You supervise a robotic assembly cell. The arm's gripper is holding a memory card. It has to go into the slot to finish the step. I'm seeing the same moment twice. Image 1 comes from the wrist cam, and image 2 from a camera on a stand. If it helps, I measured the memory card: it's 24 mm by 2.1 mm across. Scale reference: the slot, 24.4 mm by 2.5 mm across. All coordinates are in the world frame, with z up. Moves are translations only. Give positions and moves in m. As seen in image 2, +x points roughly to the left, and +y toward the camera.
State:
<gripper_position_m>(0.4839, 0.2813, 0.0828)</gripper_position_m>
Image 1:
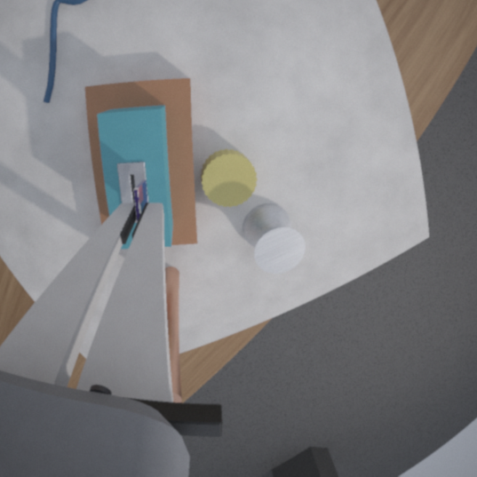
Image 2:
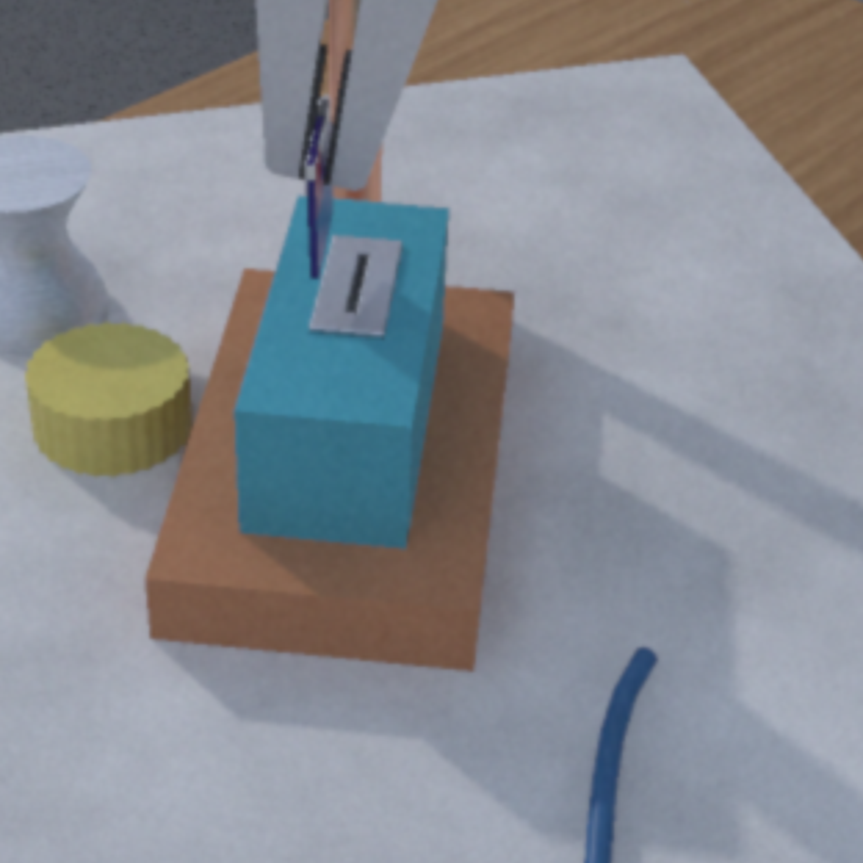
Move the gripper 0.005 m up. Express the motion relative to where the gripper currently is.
(0.0000, 0.0000, 0.0050)
